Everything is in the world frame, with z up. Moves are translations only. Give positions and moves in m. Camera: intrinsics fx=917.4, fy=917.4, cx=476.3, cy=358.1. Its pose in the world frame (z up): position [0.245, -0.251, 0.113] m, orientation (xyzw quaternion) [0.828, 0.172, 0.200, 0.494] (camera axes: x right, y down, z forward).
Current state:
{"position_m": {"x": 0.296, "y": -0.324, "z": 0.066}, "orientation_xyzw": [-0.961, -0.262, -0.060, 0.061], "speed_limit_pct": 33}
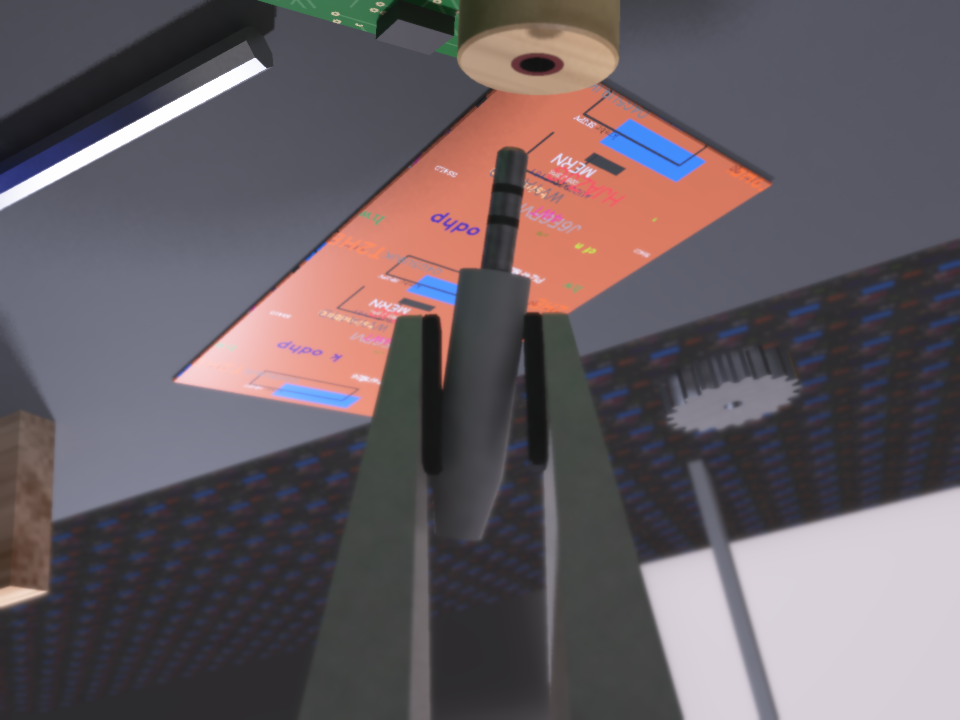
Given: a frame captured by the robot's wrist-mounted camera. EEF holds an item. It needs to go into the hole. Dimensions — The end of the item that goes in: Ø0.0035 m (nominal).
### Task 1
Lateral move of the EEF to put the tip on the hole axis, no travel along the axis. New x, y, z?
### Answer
{"x": 0.298, "y": -0.323, "z": 0.067}
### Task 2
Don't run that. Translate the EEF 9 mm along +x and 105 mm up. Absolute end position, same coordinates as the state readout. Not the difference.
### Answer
{"x": 0.305, "y": -0.324, "z": 0.171}
